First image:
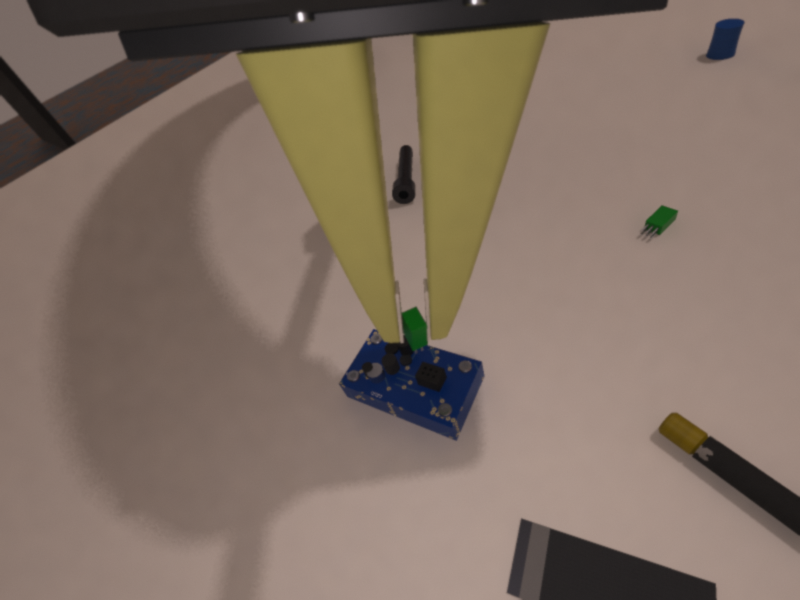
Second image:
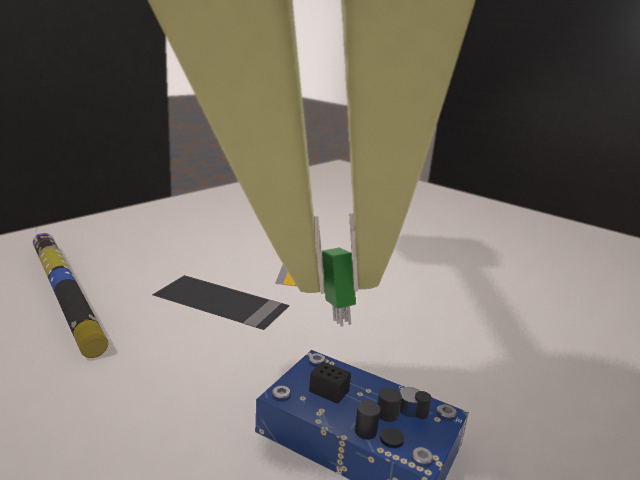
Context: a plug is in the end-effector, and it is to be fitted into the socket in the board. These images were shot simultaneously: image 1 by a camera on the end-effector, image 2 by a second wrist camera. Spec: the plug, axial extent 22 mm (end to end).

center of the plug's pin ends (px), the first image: (416, 345)
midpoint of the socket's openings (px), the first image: (429, 372)
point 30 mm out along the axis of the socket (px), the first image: (414, 329)
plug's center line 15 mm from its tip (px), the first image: (414, 327)
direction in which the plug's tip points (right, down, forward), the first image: [0.06, 0.53, 0.85]
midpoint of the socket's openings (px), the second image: (331, 372)
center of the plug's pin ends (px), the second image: (342, 322)
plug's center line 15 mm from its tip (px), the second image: (338, 273)
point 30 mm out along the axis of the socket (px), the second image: (339, 285)
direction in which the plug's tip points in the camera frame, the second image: [0.09, 0.97, 0.21]
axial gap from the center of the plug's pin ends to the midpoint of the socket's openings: 19 mm
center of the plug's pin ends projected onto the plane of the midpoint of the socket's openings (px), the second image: (336, 374)
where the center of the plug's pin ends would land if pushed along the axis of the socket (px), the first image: (425, 370)
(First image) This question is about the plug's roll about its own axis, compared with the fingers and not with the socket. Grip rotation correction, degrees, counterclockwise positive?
-23°
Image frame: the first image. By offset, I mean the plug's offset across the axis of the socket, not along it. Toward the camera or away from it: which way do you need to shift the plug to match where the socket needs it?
Toward
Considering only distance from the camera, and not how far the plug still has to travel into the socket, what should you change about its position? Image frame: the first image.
Move it closer to the camera
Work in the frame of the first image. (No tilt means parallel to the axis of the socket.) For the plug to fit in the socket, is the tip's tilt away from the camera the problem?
Yes
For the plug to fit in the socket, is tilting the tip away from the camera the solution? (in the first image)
No
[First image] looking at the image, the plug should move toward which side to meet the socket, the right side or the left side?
the right side
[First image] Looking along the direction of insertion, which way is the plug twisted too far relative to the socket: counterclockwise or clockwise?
clockwise
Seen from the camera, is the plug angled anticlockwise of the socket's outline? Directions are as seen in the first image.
No
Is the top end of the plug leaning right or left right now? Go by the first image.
Right
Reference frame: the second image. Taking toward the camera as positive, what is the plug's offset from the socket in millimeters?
1 mm
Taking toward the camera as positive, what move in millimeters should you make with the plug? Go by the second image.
-1 mm
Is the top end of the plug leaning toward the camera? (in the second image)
No
